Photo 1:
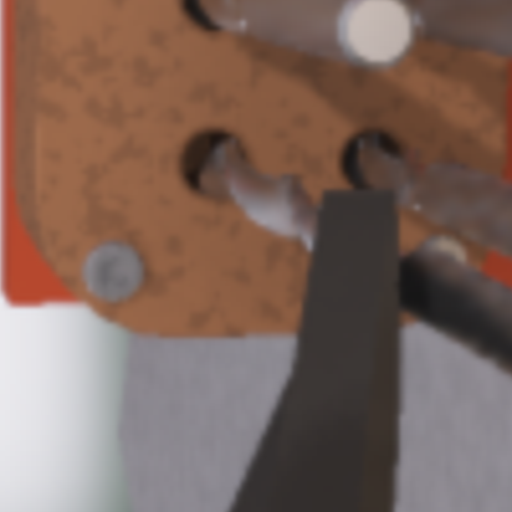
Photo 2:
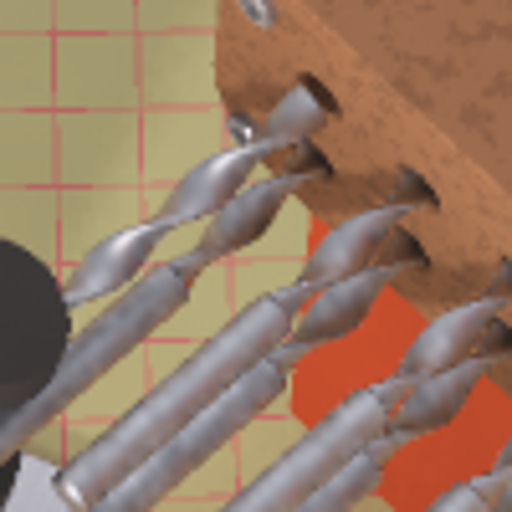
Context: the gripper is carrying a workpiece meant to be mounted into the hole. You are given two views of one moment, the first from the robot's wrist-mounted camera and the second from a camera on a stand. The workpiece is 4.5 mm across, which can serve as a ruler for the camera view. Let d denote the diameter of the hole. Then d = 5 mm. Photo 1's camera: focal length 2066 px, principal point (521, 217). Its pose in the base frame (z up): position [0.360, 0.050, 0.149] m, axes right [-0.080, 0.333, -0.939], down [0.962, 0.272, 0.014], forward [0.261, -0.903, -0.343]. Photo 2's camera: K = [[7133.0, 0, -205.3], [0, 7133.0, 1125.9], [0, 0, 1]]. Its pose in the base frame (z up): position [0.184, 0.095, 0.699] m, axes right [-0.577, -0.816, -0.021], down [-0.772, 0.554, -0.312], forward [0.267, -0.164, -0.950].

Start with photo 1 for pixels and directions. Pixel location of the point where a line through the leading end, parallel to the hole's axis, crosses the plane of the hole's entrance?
(215, 163)

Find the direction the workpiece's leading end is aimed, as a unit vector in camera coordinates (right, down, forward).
[-0.51, -0.25, 0.82]

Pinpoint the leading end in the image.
(217, 164)

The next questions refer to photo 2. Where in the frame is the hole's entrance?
(320, 97)

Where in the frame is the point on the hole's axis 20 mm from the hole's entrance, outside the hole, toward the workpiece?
(160, 237)

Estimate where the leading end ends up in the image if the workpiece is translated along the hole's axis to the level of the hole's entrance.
(320, 97)

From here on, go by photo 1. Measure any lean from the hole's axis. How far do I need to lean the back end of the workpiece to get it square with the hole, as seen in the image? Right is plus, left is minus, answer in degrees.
-11°

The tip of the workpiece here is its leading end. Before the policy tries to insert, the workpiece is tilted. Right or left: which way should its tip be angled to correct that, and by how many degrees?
Right, 11 degrees

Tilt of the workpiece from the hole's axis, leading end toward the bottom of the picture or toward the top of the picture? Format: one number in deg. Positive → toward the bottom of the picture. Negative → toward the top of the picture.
-7

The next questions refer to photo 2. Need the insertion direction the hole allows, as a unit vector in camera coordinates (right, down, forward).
[0.73, -0.65, 0.20]

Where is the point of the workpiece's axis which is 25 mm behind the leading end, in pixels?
(96, 276)

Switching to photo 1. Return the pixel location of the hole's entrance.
(215, 163)

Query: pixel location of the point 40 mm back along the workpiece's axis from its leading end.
(483, 316)

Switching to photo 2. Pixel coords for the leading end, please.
(314, 103)

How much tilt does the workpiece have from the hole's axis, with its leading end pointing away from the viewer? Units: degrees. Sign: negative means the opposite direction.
-13
